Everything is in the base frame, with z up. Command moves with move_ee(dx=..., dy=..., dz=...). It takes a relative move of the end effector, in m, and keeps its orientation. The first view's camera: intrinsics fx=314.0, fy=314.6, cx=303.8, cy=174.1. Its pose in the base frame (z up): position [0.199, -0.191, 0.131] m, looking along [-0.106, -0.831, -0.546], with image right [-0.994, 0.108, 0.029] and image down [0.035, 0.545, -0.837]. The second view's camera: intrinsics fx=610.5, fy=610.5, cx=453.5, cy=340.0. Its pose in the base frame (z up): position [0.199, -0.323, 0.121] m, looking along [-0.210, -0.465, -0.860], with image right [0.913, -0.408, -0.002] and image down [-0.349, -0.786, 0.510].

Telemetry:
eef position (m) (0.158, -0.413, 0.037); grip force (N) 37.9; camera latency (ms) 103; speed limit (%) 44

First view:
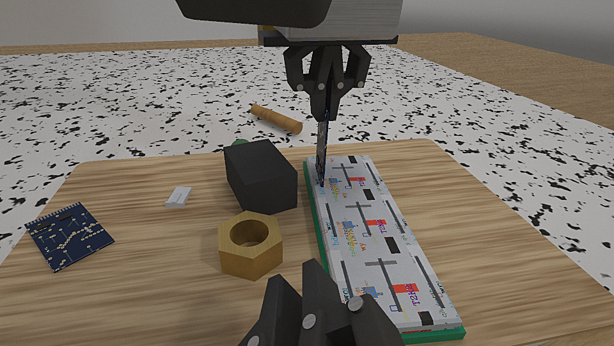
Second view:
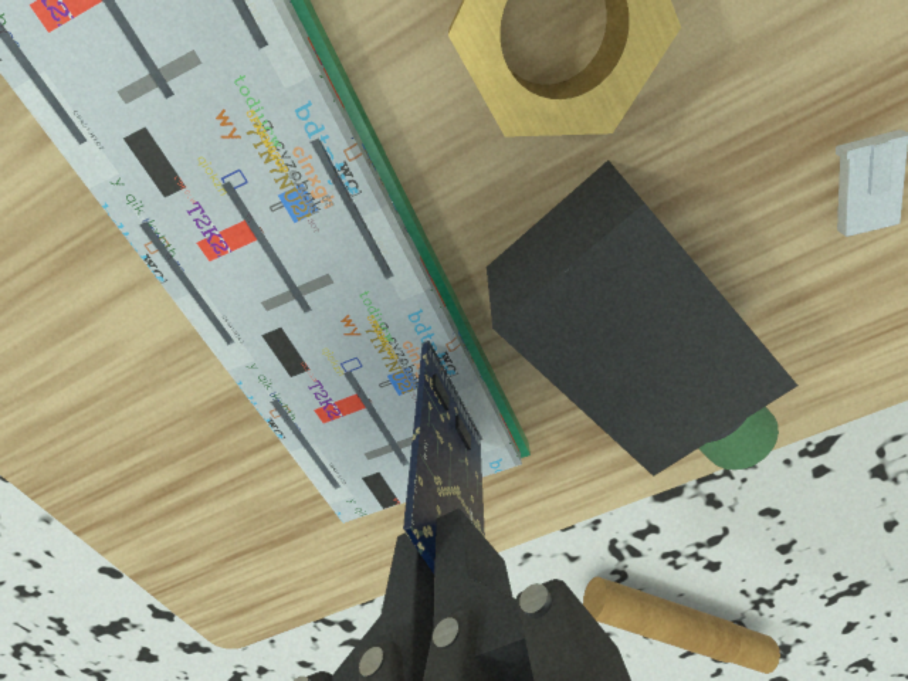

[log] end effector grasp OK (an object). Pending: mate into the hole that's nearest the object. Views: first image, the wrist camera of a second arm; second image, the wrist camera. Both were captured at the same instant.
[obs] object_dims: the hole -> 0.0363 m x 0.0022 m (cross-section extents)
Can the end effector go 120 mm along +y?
move_ee(dx=0.000, dy=0.120, dz=0.000)
